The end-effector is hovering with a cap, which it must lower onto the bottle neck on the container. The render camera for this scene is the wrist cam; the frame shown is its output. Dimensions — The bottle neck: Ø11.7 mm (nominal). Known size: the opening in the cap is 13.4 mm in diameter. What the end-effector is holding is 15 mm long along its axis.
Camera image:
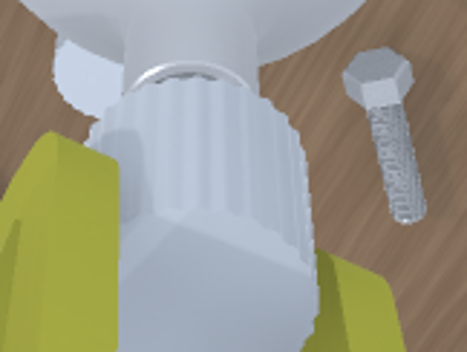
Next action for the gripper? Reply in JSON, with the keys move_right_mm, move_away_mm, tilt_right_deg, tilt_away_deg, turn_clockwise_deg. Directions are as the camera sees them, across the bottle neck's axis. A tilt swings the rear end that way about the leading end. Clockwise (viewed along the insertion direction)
{"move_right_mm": -0.2, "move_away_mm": 0.4, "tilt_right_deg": 0, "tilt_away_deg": 0, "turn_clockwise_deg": 0}

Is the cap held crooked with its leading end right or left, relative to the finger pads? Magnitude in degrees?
0.3° right
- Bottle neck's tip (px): [190, 119]
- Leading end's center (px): [193, 168]
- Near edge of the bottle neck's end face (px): [190, 62]
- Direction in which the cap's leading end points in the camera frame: [0.02, -0.46, 0.89]
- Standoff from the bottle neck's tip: 7 mm
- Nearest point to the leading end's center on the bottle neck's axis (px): [190, 173]
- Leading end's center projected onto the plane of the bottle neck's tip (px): [193, 115]
